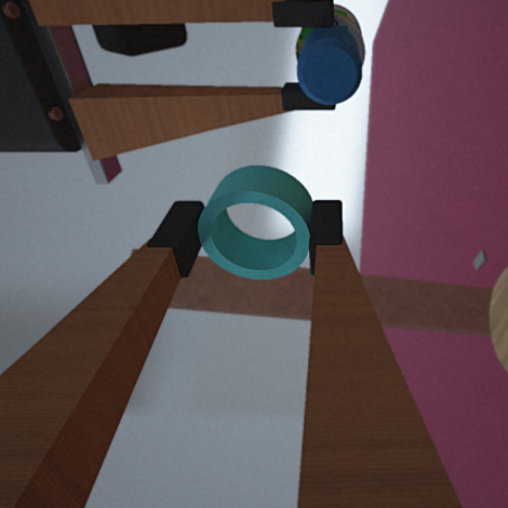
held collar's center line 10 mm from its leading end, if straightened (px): (259,230)

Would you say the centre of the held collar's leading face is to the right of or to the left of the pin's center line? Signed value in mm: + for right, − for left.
-11.1

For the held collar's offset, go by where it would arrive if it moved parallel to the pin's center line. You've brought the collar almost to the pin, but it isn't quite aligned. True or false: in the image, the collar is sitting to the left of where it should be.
True
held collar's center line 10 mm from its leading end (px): (257,230)

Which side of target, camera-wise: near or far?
Far.

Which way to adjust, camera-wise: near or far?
Near.

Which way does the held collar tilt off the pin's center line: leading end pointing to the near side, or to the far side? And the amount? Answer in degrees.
1.0° to the near side
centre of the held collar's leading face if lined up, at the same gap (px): (328,105)
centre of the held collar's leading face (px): (264,209)
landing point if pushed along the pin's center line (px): (276,164)

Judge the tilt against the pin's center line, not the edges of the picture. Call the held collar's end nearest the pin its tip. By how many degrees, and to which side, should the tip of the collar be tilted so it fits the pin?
2.7° to the left

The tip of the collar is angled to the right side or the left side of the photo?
It is angled to the right side.
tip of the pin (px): (329,74)
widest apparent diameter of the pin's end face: 55 px
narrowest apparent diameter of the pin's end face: 53 px
